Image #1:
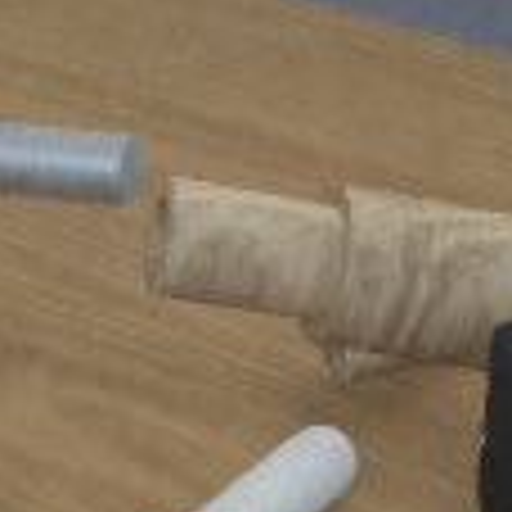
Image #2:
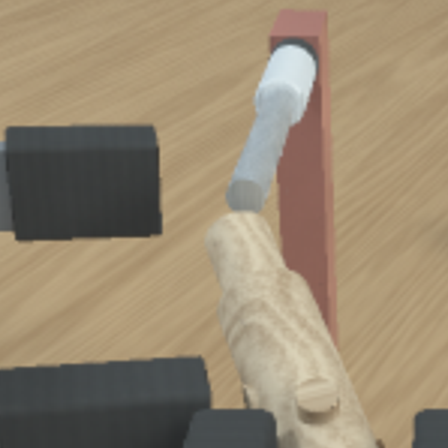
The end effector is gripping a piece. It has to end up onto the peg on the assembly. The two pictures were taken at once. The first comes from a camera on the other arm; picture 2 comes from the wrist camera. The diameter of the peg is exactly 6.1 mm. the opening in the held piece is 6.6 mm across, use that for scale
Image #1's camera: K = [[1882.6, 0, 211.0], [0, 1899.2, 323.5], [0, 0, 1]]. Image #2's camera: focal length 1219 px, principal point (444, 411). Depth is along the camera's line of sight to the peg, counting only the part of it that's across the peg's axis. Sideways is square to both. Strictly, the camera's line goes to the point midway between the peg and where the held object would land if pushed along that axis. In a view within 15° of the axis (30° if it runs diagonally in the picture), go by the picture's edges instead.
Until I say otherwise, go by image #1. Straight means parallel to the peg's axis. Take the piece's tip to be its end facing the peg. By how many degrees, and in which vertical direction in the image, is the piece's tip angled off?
3.9° up

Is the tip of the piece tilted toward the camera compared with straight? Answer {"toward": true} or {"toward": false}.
{"toward": true}

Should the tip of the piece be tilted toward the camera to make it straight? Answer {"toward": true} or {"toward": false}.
{"toward": false}

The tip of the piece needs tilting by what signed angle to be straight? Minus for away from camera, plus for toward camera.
-29.1°

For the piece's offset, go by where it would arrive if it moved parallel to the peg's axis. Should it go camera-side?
Yes.

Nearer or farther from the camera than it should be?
farther

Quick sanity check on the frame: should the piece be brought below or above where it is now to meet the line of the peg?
Above

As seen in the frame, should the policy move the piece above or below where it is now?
Above
